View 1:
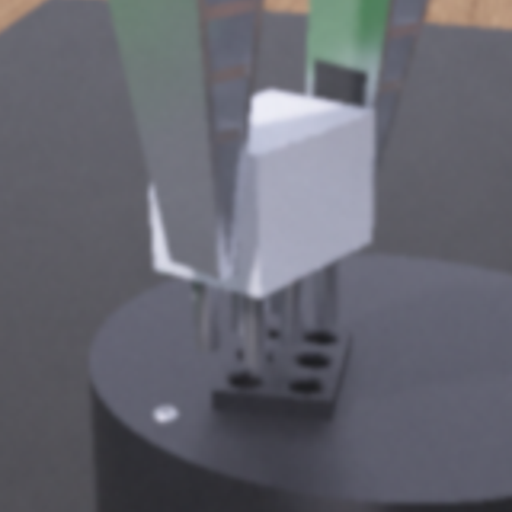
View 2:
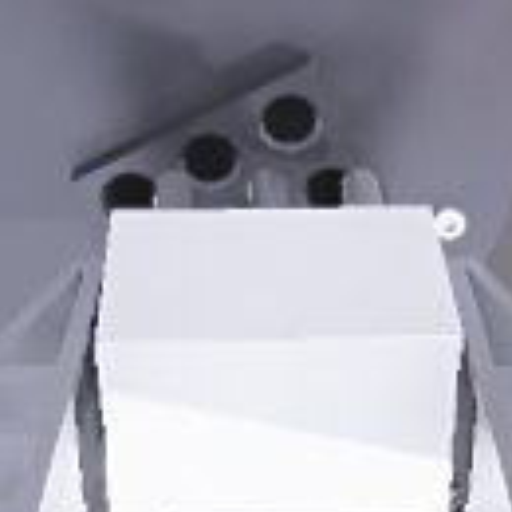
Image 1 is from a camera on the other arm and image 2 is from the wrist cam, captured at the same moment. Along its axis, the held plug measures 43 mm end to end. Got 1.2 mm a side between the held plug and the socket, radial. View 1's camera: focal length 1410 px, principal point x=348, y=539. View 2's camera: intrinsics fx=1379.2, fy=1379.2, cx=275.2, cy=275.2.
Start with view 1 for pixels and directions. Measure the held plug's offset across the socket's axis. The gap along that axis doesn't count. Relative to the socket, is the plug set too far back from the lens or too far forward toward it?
Too far forward toward the lens, 3 mm.
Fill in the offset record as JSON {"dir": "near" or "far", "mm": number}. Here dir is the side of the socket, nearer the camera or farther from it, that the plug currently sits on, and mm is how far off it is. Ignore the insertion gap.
{"dir": "near", "mm": 3}
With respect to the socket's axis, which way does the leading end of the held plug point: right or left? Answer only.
Right
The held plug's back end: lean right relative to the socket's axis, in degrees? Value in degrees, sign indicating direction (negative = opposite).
-2
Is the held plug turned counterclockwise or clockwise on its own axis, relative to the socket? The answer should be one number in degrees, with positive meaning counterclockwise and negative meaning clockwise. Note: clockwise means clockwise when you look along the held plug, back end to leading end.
-28
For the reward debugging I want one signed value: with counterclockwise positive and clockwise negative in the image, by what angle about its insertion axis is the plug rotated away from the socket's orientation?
-28°
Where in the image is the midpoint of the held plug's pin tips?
x=267, y=335
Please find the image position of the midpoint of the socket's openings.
x=284, y=357
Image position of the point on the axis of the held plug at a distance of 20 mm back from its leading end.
x=266, y=240
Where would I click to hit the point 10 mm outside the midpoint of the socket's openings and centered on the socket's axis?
x=286, y=312
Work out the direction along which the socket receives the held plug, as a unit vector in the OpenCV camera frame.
[-0.05, 0.85, 0.53]
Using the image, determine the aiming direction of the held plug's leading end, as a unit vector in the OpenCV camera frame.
[-0.01, 0.85, 0.52]
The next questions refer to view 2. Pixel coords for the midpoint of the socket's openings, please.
x=231, y=196
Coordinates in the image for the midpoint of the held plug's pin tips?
x=267, y=225
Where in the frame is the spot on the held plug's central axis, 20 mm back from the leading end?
x=272, y=311
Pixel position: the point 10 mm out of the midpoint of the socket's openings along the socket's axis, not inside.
x=230, y=233
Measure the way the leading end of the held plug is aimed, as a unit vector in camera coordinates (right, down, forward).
[-0.04, -0.55, 0.84]
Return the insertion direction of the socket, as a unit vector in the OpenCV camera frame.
[-0.02, -0.52, 0.86]
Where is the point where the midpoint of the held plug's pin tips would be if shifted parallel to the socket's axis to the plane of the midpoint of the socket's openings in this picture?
x=266, y=203
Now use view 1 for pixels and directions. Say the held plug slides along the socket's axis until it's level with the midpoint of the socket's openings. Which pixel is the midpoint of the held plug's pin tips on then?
x=267, y=363
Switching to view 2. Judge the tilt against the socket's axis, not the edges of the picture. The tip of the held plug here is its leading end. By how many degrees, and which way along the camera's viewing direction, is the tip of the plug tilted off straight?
2° toward the camera
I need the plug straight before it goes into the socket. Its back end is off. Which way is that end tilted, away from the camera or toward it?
Away from the camera.
